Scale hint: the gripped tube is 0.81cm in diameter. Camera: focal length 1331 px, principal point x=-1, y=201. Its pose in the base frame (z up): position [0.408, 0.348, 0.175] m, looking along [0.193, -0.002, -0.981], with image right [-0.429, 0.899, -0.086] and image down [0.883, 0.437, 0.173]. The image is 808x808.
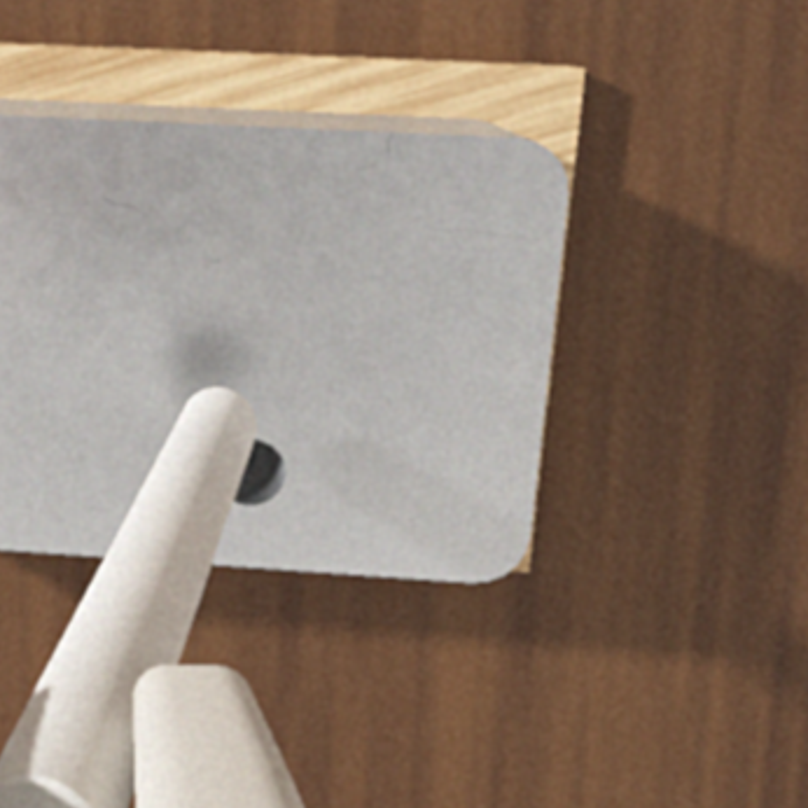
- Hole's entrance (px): x=250, y=472
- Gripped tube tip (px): x=219, y=423
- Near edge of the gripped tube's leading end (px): x=211, y=388
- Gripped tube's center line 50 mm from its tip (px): x=128, y=633
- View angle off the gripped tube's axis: 19.7 degrees
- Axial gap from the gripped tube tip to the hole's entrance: 10.3 mm
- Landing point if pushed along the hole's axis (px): x=212, y=393
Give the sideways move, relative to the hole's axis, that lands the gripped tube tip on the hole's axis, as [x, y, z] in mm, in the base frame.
[6.6, 8.3, 0.0]
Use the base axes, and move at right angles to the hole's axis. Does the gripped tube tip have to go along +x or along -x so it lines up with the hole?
+x
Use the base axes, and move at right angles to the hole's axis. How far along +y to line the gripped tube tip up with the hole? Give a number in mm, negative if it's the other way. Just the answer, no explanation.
+8.3
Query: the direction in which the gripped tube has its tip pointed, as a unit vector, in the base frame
[-0.08, 0.19, -0.98]
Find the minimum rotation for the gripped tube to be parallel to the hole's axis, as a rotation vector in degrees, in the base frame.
[-11, -4, 0]
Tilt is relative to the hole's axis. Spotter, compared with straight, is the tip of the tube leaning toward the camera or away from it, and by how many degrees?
Away from the camera, 3.8°
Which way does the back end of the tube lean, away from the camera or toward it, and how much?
Toward the camera, 3.8 degrees.
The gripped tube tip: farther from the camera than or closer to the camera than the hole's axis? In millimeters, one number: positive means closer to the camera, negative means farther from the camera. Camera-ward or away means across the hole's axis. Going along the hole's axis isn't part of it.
+10.4
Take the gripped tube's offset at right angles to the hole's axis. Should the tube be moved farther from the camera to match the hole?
Yes
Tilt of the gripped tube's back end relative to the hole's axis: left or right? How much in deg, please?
Left, 11.3 degrees
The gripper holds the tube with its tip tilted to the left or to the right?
The tip is tilted to the right.
